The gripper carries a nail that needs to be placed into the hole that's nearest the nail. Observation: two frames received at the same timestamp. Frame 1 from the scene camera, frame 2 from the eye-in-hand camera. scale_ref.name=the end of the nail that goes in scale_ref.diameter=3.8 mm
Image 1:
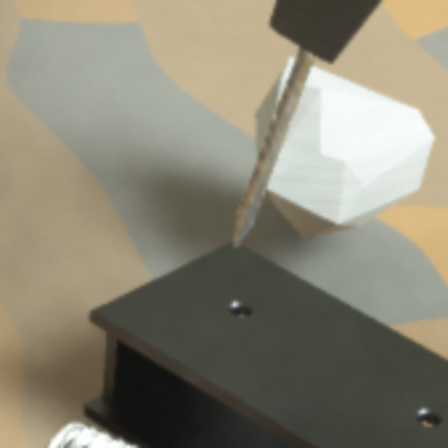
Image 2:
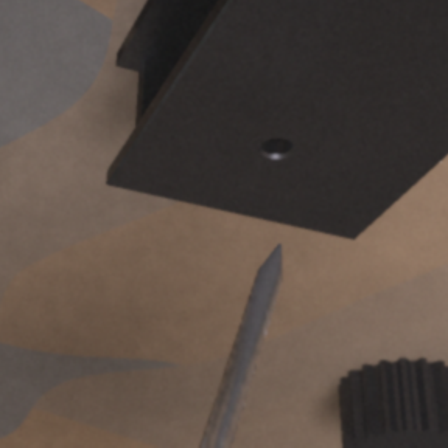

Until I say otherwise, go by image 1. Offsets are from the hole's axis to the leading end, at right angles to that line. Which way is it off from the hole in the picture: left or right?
Left
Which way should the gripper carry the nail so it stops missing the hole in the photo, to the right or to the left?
It should carry it to the right.
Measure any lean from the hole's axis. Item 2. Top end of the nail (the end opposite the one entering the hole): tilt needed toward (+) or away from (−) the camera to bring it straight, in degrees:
13°
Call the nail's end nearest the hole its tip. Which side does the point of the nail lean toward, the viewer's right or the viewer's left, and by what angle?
The viewer's left, 14°
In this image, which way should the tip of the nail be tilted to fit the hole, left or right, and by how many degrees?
Right, 14 degrees
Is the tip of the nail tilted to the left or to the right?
The tip is tilted to the left.
